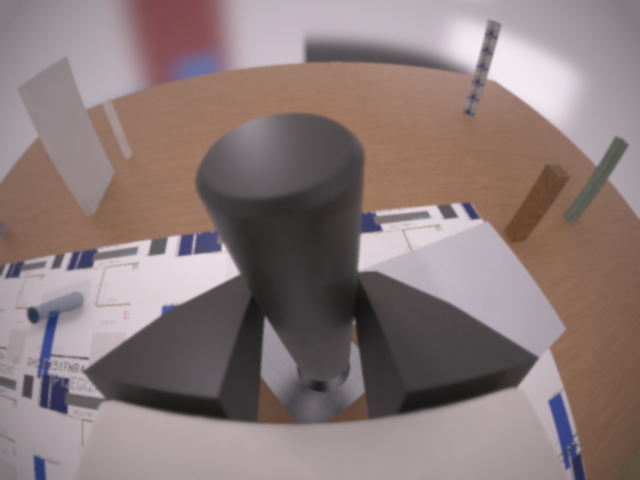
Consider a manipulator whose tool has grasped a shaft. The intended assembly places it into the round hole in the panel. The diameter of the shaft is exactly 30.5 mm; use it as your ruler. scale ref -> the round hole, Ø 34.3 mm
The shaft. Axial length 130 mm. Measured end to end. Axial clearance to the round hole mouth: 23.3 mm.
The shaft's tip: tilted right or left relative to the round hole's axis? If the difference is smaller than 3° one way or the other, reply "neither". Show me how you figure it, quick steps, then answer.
Tip at [322, 355]
50 mm back along its center line: [315, 324]
If it were straight, that would be at [326, 324]
The difference has a component of 11.6 px left
At about 2.51 px/mm, that's 11.6 / 2.51 = 4.6 mm
Its tail end leans asin(4.6 / 50) = 5° that way, so its tip points right
Answer: right

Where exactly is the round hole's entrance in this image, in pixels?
[323, 366]

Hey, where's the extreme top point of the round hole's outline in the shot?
[323, 341]

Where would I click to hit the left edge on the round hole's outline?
[296, 366]

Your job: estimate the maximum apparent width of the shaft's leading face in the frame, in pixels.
47

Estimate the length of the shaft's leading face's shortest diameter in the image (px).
44
